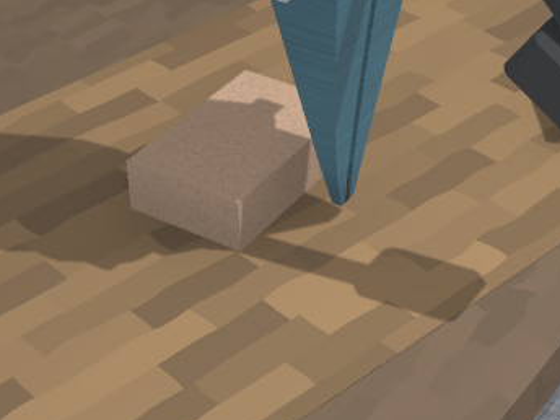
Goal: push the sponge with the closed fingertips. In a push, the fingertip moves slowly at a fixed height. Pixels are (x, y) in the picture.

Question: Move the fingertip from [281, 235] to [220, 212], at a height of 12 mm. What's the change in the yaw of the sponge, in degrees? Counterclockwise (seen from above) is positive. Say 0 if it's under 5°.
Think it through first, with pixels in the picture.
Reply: In the picture, it goes mostly left.
The center of mass is at [243, 155].
The push's line passes below the center of mass.
Pushing left, below the center of mass, turns it clockwise.
Answer: -13
